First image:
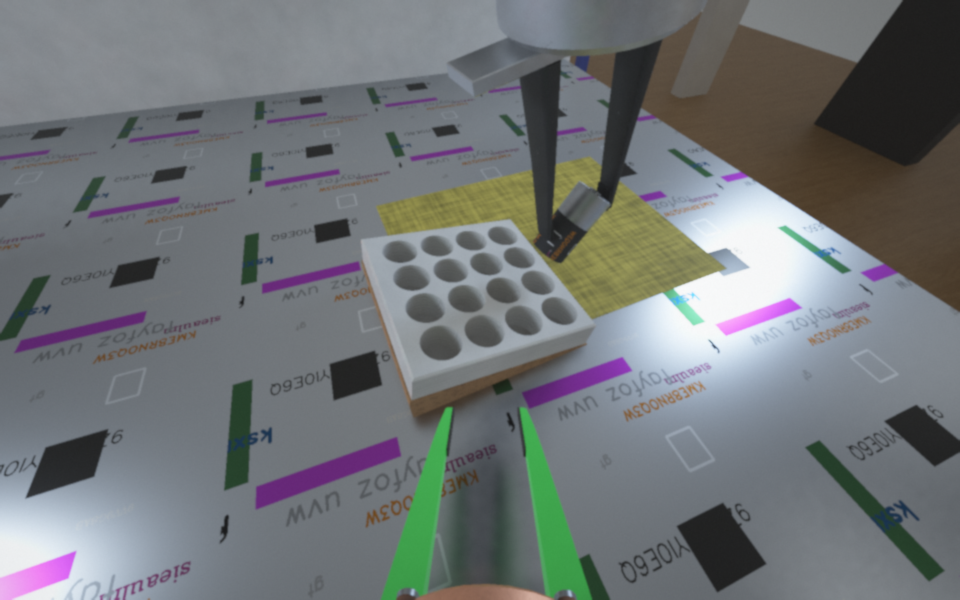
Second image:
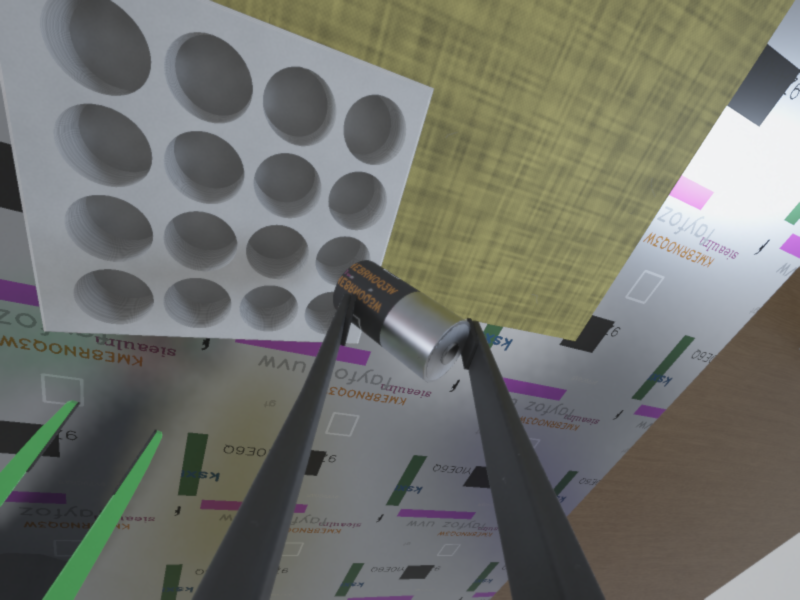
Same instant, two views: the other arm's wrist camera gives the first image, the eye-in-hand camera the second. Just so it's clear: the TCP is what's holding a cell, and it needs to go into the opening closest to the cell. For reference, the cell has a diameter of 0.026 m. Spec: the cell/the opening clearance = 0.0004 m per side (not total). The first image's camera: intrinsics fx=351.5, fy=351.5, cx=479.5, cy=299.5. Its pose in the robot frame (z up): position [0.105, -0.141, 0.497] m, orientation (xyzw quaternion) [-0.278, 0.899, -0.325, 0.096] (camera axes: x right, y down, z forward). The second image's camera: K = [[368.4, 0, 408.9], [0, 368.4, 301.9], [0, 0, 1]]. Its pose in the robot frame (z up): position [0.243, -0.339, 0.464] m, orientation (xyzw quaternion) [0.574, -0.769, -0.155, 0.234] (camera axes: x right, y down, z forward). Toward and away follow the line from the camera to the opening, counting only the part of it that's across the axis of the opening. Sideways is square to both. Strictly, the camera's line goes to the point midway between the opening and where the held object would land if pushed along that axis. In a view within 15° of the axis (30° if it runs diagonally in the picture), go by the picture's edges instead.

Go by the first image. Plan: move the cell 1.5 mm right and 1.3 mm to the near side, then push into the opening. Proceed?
No. Swing the cell's tail end 18° left and 22° to the near side, pivoting on its leading end. Then make that move, and slide it straight in.
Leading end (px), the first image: (547, 251)
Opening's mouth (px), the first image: (538, 282)
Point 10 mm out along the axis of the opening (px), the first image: (541, 272)
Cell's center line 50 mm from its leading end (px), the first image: (595, 192)
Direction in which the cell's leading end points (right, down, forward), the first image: [-0.54, 0.72, 0.43]
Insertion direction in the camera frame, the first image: [-0.16, 0.68, 0.72]
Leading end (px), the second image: (357, 287)
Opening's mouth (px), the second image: (343, 262)
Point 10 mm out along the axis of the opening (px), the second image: (347, 271)
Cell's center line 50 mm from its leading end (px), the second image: (448, 352)
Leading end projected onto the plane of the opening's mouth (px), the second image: (344, 258)
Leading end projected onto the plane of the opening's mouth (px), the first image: (536, 280)
